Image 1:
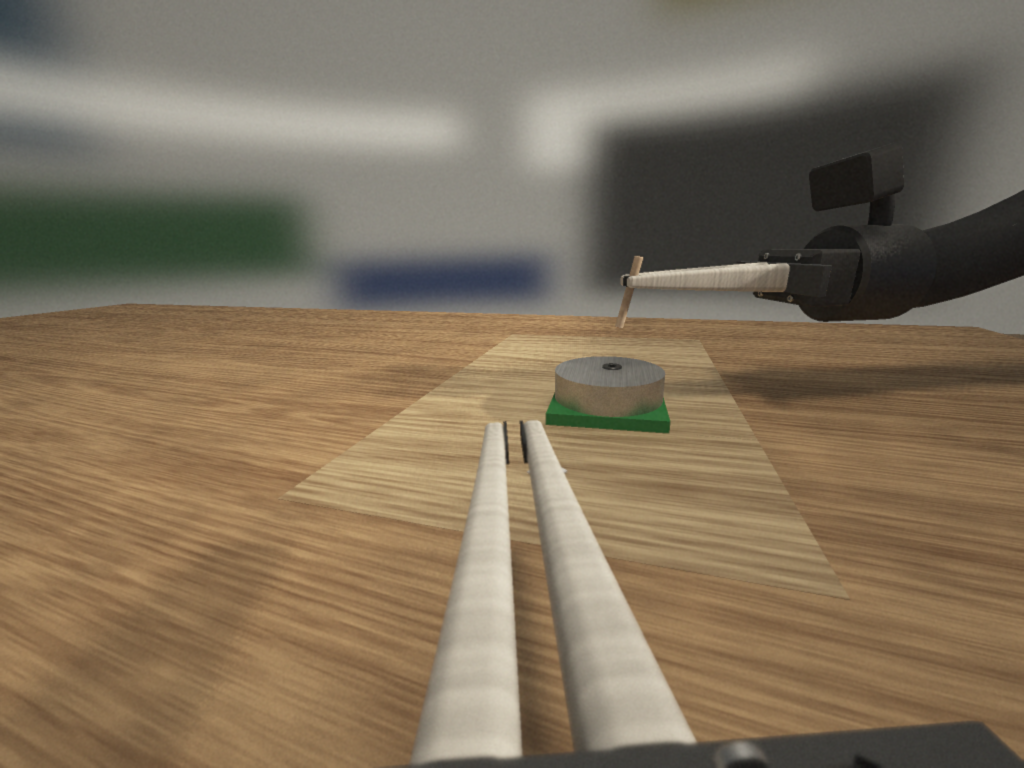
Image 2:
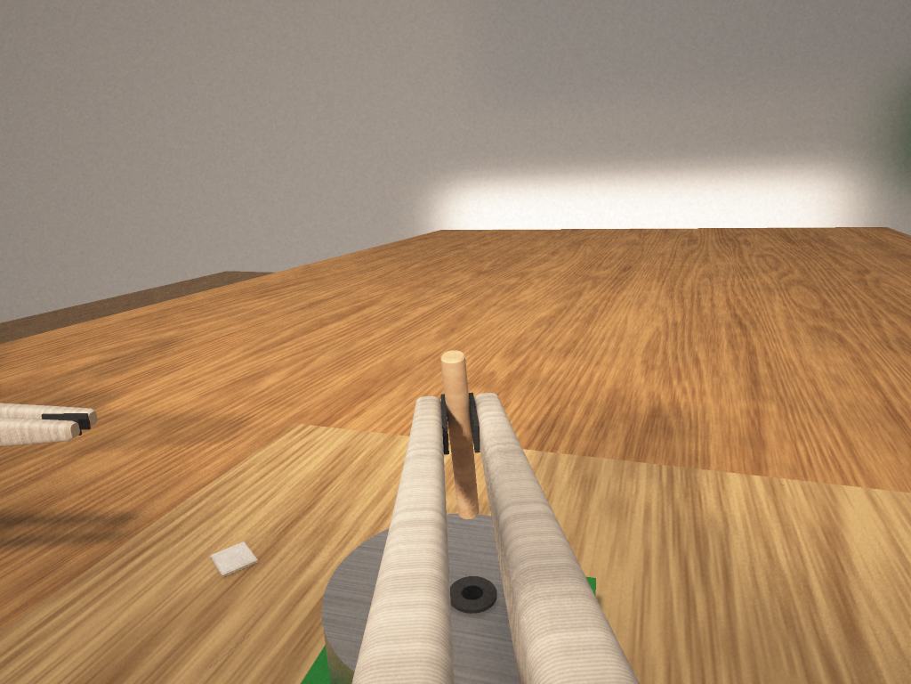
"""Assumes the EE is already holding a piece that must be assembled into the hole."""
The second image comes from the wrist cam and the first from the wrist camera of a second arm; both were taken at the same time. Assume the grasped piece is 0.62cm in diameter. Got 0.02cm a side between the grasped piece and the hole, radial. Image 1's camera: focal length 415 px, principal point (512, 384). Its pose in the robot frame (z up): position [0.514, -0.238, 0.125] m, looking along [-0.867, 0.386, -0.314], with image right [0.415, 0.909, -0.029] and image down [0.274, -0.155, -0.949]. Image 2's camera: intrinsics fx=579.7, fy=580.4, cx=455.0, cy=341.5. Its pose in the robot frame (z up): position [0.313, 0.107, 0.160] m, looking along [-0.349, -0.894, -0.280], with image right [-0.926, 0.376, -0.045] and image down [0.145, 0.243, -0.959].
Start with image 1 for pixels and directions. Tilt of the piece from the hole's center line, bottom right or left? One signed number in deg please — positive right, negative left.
-13
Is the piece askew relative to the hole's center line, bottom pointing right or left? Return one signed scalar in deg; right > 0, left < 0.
-13
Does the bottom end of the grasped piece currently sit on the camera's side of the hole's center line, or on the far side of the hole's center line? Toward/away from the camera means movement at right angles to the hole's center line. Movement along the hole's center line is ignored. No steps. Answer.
far side
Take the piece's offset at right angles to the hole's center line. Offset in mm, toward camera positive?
-1.0 mm
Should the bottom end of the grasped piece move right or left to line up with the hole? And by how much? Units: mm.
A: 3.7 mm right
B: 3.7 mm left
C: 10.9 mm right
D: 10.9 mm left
B
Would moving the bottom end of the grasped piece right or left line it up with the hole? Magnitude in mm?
left, 3.7 mm
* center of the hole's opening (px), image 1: (612, 365)
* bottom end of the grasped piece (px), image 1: (618, 327)
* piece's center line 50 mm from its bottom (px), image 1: (637, 261)
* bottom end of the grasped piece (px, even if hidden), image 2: (468, 512)
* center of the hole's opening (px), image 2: (472, 591)
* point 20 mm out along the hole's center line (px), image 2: (469, 536)
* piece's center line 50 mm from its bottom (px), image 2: (453, 367)
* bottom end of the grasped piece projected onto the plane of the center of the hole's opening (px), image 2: (472, 600)
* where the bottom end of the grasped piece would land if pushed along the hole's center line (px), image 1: (616, 365)
